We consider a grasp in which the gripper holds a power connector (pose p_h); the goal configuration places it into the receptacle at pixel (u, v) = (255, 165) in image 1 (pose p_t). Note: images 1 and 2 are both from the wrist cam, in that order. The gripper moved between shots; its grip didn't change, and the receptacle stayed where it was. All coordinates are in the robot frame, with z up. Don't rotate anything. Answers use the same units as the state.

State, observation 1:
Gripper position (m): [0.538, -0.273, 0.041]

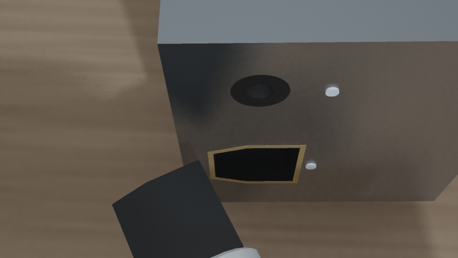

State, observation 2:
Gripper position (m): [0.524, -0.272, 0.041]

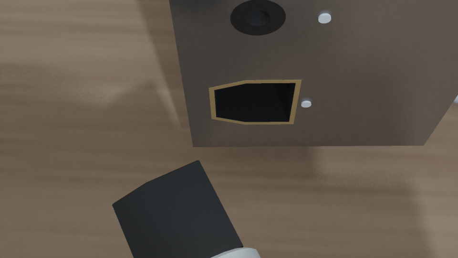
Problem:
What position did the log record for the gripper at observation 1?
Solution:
[0.538, -0.273, 0.041]
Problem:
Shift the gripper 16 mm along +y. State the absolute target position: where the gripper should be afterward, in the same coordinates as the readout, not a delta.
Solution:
[0.524, -0.256, 0.041]
